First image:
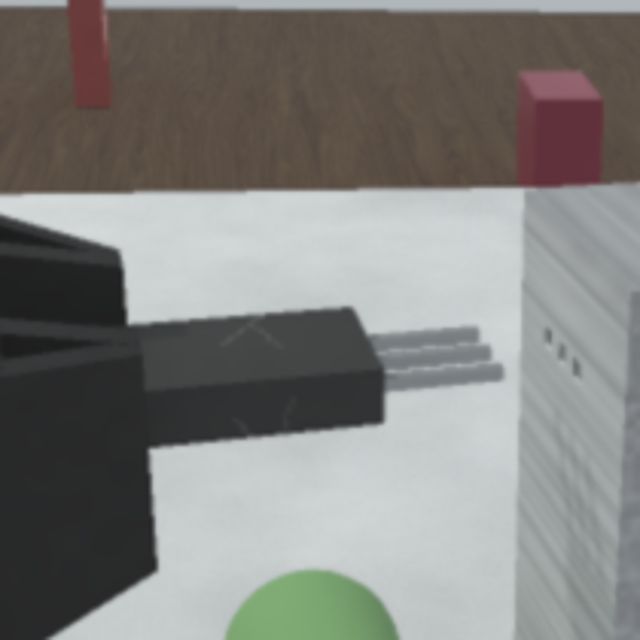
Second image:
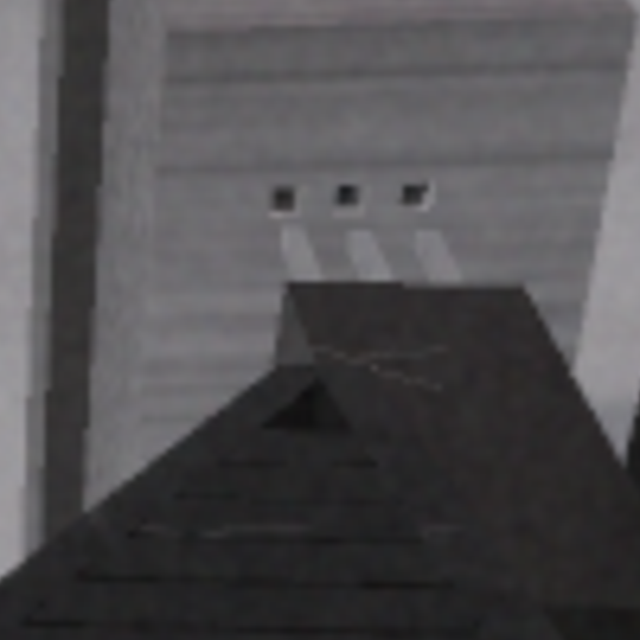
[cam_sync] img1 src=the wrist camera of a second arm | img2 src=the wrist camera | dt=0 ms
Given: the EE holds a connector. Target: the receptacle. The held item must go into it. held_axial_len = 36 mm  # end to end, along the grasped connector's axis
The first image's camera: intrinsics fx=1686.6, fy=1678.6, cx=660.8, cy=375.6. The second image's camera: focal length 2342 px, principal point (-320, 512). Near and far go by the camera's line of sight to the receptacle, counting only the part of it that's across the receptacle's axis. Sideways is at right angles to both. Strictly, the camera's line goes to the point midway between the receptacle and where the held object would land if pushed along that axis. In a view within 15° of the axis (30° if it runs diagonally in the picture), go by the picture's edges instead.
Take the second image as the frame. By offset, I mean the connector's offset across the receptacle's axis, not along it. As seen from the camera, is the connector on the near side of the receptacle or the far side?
near
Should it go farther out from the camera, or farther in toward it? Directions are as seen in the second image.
Farther out from the camera, 0.7 mm.
